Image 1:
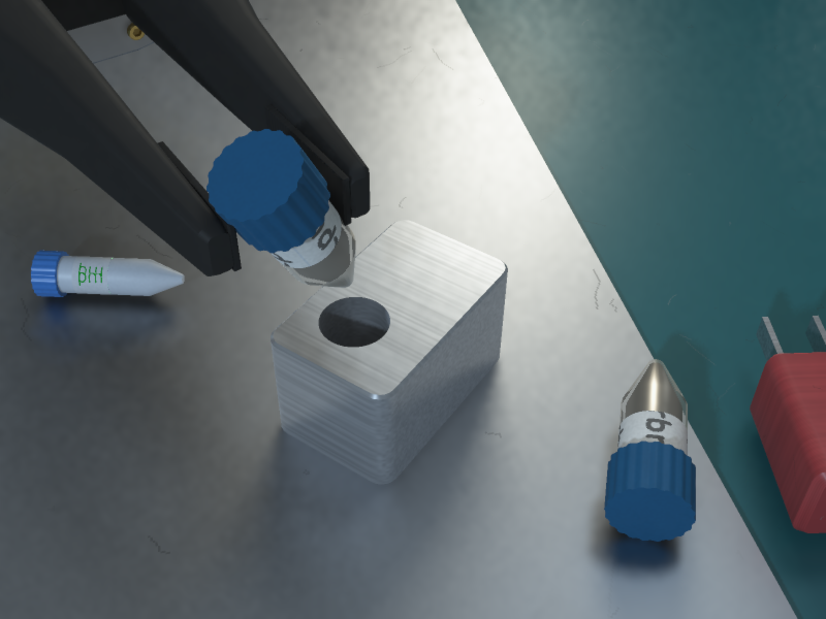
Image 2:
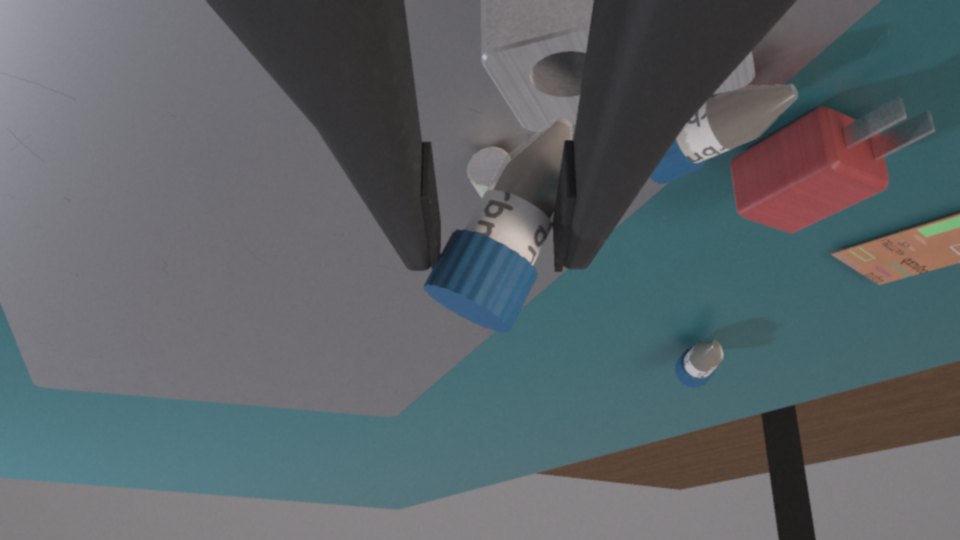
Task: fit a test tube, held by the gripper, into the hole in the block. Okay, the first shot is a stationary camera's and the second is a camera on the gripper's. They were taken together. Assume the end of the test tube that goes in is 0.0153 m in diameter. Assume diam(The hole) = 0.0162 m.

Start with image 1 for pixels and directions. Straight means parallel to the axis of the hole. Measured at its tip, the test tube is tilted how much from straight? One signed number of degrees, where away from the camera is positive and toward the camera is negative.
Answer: +20°

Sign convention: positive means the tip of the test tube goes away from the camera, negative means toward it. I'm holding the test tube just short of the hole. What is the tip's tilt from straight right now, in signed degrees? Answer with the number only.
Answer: 20

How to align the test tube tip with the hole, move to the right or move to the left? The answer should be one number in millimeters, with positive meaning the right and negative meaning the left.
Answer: 2

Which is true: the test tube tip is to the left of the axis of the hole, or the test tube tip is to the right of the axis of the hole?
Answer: Left

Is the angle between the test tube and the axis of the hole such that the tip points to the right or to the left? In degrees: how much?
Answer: 20° right

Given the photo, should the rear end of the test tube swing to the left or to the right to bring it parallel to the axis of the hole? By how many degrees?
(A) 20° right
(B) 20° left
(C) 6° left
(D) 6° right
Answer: A

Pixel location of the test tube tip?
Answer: [345, 279]

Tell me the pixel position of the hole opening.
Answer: [354, 321]

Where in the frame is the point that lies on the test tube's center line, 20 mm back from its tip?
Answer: [308, 237]

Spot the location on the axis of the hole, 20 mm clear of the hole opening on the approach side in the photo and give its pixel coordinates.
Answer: [351, 254]

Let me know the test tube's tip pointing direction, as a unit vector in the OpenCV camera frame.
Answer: [0.31, 0.40, 0.87]

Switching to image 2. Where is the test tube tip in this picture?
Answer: [564, 122]

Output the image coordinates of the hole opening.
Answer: [567, 75]

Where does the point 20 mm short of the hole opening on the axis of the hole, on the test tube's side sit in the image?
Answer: [571, 155]

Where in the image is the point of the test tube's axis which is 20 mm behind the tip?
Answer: [522, 203]

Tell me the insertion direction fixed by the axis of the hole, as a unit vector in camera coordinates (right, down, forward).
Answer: [0.00, -0.92, 0.40]

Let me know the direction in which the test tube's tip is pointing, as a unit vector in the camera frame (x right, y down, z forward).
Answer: [0.45, -0.86, 0.25]

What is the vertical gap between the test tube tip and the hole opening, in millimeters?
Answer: 13

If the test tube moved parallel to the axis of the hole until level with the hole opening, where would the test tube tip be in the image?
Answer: [561, 72]

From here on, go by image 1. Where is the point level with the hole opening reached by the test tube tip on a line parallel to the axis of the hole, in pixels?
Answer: [347, 321]

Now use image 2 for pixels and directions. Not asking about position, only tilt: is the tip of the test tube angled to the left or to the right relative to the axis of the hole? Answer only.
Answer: Right
